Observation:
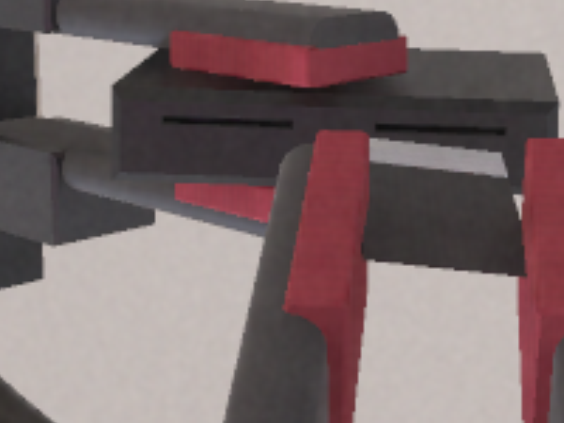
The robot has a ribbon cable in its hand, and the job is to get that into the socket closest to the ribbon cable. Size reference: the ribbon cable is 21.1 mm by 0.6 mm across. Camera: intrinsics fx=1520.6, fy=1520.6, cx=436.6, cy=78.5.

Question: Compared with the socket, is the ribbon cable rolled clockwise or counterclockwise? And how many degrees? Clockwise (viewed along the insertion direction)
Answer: clockwise, 6 deg

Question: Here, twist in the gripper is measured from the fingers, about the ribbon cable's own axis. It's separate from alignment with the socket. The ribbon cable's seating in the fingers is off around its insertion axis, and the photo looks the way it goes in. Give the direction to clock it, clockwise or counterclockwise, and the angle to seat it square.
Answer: counterclockwise, 6°

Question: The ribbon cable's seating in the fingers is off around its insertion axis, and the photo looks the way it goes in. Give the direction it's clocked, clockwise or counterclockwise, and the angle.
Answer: clockwise, 6°

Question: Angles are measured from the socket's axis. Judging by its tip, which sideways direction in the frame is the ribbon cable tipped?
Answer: Left

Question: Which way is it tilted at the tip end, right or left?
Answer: left

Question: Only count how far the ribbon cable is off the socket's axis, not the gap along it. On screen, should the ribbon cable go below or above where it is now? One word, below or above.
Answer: below

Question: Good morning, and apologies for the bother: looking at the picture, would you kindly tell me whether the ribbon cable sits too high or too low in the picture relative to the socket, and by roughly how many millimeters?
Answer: Too high, by 4.6 mm

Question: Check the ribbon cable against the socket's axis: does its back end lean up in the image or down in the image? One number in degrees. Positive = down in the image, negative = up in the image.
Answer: +6

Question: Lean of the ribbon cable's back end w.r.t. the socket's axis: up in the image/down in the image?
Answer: down
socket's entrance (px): (440, 129)
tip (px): (429, 146)
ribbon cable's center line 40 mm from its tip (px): (448, 254)
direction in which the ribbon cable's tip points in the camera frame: [-0.06, -0.28, 0.96]

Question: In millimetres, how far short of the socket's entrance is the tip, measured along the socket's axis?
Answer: Hard to tell from nearly end-on: roughly 27 to 53 mm. A look from the side would help.
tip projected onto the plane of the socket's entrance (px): (434, 102)
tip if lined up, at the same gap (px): (436, 177)
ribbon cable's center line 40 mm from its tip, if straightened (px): (420, 220)
